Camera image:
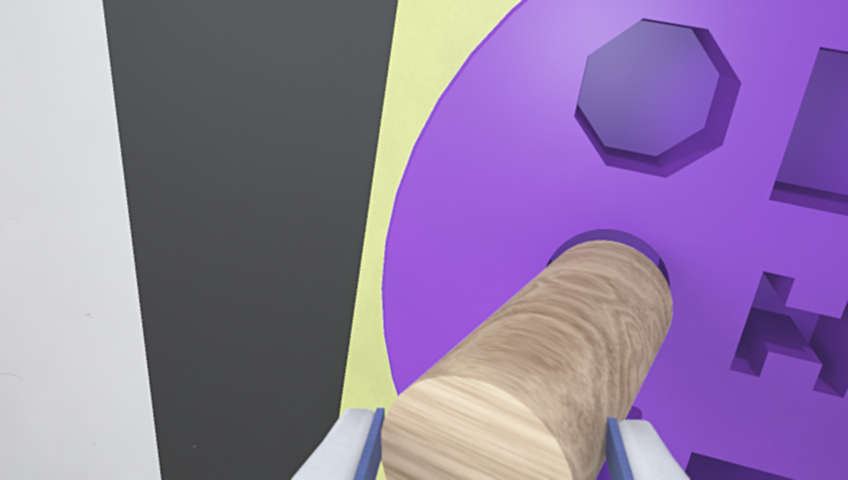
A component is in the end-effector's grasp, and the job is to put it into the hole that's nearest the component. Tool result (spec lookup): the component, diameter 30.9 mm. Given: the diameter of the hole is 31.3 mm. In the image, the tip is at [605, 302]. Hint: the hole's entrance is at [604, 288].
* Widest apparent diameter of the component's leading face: 133 px
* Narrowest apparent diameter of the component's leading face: 117 px
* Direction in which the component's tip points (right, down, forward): [0.47, -0.24, 0.85]
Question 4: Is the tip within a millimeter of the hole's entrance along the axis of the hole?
No
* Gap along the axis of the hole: 10 mm
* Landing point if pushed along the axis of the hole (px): [604, 288]
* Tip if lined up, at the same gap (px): [605, 303]
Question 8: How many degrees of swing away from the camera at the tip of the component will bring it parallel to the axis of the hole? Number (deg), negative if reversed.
-2.0
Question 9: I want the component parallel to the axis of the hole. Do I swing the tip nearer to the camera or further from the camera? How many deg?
2.0° nearer
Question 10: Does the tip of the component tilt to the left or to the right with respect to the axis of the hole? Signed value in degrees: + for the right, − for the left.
+14.6
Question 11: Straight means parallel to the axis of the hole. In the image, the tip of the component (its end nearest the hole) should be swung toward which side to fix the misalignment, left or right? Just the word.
left
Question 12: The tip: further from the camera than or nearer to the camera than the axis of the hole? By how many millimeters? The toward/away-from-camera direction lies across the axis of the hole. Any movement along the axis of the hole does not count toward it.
0 mm
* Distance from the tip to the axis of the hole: 0 mm
